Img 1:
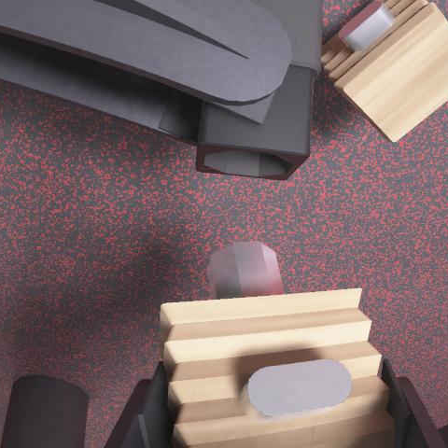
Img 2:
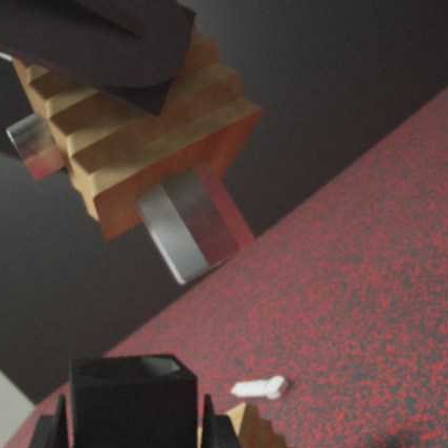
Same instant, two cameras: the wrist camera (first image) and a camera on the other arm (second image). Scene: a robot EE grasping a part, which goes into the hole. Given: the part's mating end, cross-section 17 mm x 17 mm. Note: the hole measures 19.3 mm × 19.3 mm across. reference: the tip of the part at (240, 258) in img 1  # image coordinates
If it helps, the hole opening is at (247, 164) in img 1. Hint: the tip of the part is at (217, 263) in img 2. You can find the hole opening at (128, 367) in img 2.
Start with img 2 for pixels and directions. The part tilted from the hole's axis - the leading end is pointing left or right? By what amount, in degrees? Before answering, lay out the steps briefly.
Leading end at (217, 263)
30 mm back along its center line: (145, 142)
If it were straight, that would be at (211, 120)
The difference has a component of 67.0 px left
At about 4.76 px/mm, that's 67.0 / 4.76 = 14.1 mm
Its tail end leans asin(14.1 / 30) = 28° that way, so its leading end points right
So: 28° right

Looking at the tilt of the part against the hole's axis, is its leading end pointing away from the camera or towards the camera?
Towards

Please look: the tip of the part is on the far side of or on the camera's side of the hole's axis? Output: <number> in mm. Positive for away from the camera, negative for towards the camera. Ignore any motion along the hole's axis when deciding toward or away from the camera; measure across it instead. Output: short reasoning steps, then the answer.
Img 2: leading end at (217, 263), hole at (128, 367)
Img 1: leading end at (240, 258), hole at (247, 164)
Let g be the gap along the axis, d the offset away from img 2's camera, and s the offset to the right in img 2
s ≈ 18.7 mm
In img 2 it looks 20.2 mm out along the axis: 0.97 g + 0.23 d - 0.02 s = 20.2
In img 1 it looks 0.0 mm across the axis (right is positive): 0.95 d - 0.31 s = 0.0
Solving: g = 19.8 mm, d = 6.1 mm
So: 6.1
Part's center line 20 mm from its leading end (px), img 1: (253, 329)
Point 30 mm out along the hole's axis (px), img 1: (237, 299)
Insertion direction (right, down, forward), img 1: [0.07, -0.99, 0.07]
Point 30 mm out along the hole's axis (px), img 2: (122, 214)
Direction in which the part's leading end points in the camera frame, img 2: [0.49, 0.87, -0.05]
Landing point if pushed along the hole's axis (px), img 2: (219, 358)
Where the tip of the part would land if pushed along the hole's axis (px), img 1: (246, 184)
